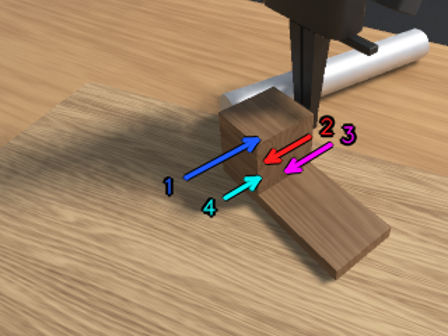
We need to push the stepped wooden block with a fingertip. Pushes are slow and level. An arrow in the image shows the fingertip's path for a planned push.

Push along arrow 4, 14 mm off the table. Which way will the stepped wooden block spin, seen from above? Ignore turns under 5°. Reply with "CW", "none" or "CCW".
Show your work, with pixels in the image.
The push goes from (225, 197) to (258, 178).
In the image, it goes mostly right.
The center of mass is at (278, 158). Projected to the push's height, it's at (278, 167).
The push's line passes through the center of mass.
Pushing right, through the center of mass, slides it with almost no turn.
Answer: none
